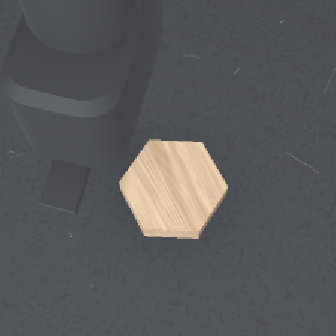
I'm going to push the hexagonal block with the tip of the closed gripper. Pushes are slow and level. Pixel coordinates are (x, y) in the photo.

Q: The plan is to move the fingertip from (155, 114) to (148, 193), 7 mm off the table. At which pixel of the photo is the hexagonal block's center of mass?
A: (173, 188)

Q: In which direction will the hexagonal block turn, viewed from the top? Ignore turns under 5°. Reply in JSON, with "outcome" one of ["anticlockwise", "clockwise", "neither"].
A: {"outcome": "anticlockwise"}
